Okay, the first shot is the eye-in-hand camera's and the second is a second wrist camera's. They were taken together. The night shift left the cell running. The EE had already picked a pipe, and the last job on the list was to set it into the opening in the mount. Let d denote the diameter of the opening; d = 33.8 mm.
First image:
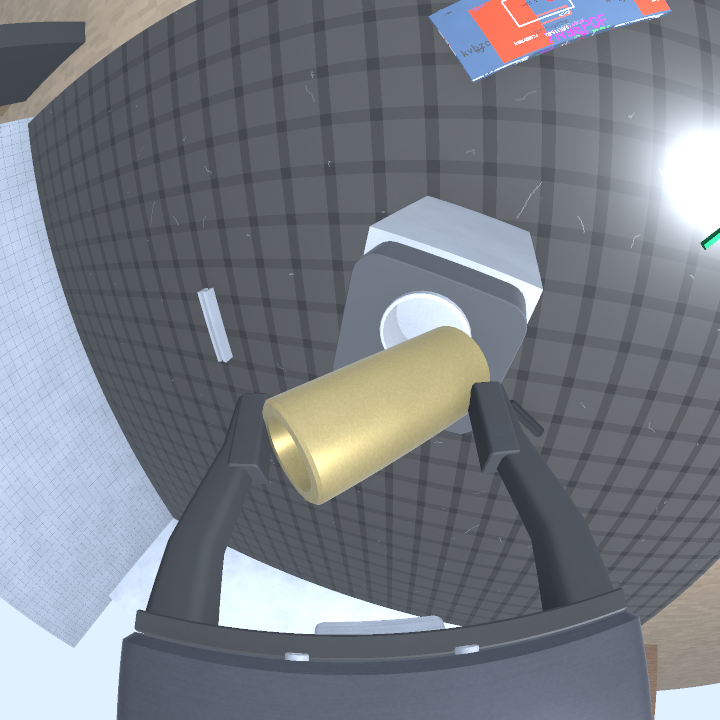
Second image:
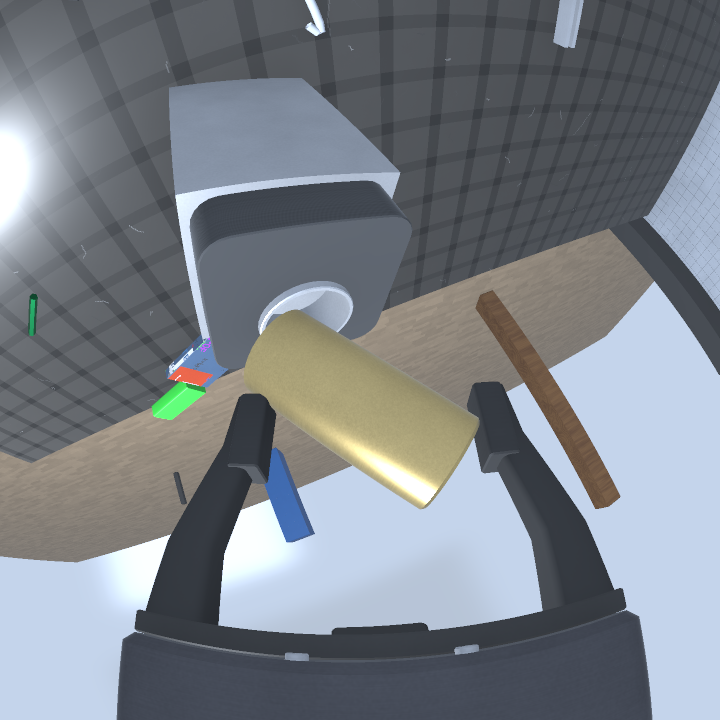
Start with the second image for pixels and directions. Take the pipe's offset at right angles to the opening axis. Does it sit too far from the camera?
No.
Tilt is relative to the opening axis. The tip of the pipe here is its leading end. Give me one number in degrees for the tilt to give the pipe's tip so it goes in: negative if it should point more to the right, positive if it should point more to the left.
-31°
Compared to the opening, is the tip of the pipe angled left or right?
Left.
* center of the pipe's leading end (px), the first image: x=454, y=368
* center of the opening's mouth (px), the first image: x=423, y=337
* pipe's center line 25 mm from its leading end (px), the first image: x=405, y=395
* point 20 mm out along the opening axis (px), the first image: x=410, y=363
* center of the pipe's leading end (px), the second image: x=277, y=352
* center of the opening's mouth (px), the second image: x=308, y=322
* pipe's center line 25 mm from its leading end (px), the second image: x=335, y=390
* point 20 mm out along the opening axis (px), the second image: x=327, y=366
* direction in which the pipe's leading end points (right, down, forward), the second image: [-0.82, -0.50, 0.27]
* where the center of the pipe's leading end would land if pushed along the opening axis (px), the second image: x=269, y=329
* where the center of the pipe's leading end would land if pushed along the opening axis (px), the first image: x=458, y=354
